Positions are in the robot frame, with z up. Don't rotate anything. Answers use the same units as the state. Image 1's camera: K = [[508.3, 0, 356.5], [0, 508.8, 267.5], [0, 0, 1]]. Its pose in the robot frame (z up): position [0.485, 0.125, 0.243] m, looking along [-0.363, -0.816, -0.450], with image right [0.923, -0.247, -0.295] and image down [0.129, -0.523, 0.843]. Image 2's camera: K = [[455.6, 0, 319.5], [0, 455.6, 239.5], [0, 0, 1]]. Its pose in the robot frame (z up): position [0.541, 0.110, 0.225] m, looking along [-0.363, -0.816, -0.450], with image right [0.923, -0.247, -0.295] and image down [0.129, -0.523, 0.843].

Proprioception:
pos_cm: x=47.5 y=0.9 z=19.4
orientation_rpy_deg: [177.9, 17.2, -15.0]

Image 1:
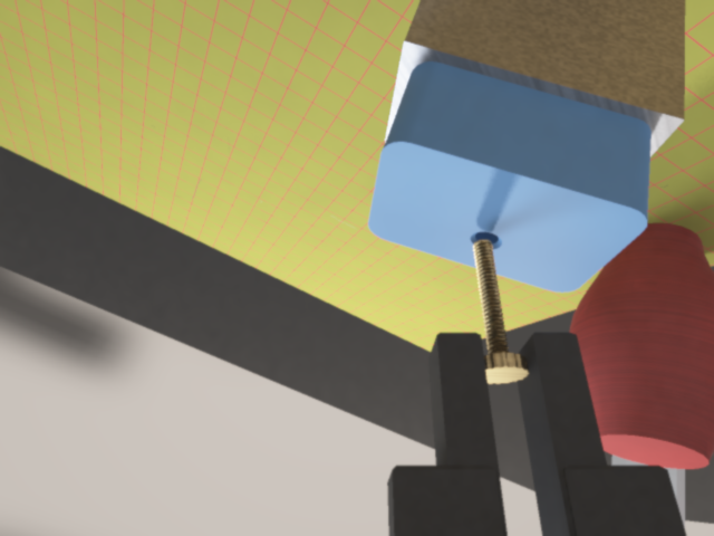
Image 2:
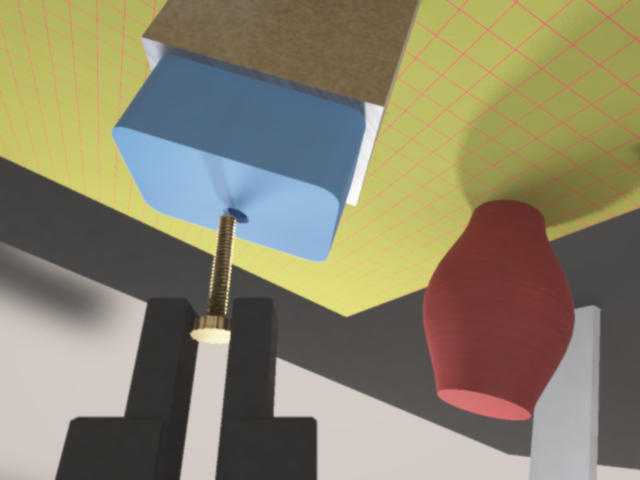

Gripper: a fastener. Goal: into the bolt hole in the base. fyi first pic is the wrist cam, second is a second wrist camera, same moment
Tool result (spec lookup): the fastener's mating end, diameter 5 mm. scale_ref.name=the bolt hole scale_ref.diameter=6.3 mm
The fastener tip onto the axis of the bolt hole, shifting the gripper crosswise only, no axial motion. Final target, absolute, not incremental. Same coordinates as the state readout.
x=47.5 y=0.6 z=19.4
